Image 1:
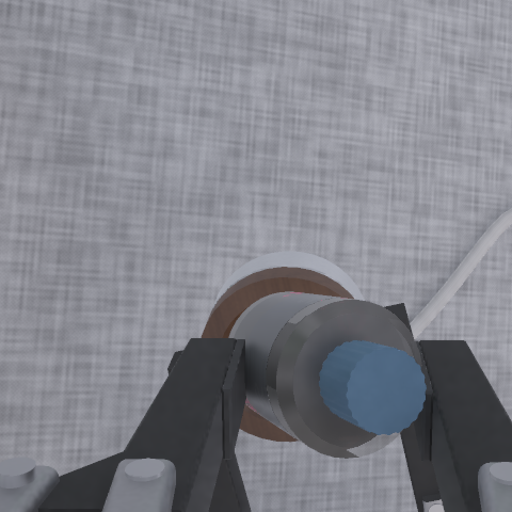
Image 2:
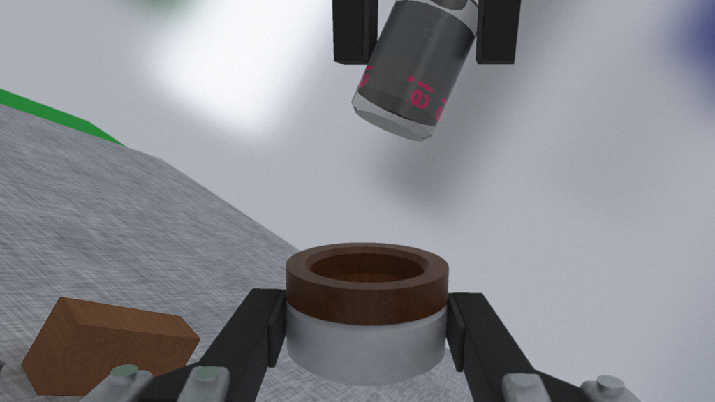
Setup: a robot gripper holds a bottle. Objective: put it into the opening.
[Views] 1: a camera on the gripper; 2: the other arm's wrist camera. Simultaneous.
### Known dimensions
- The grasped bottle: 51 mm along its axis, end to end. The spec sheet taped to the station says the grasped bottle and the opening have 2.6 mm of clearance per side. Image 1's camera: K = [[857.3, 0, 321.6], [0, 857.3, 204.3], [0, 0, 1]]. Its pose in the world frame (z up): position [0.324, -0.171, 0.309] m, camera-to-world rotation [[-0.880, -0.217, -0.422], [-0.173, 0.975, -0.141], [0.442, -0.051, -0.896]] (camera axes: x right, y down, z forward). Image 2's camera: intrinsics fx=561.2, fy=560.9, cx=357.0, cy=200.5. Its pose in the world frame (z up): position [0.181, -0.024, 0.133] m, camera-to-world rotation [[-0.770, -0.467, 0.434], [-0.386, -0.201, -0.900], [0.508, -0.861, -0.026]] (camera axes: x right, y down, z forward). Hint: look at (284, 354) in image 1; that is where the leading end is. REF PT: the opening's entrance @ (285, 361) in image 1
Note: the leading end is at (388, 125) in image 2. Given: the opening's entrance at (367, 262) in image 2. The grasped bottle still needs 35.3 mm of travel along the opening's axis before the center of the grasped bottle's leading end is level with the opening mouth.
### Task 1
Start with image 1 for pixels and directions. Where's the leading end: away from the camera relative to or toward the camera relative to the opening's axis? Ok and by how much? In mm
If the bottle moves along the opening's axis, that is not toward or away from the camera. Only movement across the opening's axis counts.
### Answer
16.7 mm toward
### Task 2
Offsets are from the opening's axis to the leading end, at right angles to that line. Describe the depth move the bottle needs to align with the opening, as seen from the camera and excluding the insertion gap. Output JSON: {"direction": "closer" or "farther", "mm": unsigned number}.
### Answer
{"direction": "farther", "mm": 16.7}
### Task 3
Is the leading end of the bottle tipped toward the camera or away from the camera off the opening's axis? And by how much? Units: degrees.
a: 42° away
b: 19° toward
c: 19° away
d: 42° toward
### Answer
c
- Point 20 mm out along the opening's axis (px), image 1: (281, 397)
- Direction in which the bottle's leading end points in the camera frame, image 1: [-0.33, 0.06, 0.94]
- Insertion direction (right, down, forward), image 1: [0.01, -0.22, 0.98]
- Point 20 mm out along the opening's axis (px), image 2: (368, 188)
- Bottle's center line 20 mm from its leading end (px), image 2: (417, 61)
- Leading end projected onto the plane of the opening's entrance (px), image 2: (385, 247)
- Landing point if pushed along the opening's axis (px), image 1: (292, 296)
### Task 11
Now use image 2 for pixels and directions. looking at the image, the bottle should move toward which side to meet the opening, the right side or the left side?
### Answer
the left side
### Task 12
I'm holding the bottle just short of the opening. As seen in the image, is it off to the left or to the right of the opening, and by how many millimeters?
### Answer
To the right, 5.1 mm
